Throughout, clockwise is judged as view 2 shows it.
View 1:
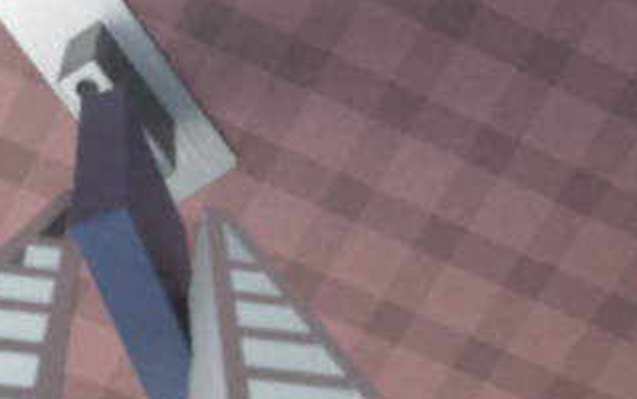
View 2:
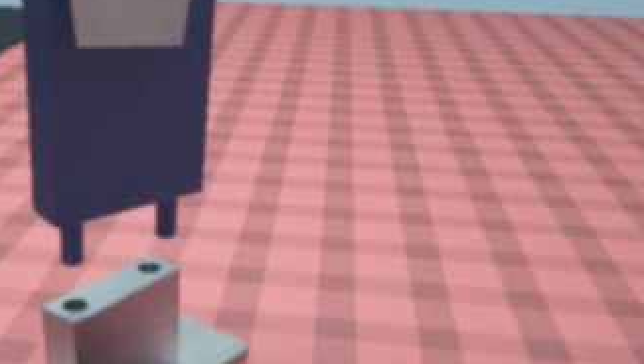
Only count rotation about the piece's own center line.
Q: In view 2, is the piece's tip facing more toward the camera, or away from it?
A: Away
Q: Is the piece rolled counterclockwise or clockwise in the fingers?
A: Counterclockwise
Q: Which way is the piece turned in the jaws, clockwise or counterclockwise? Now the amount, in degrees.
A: 29.5° counterclockwise
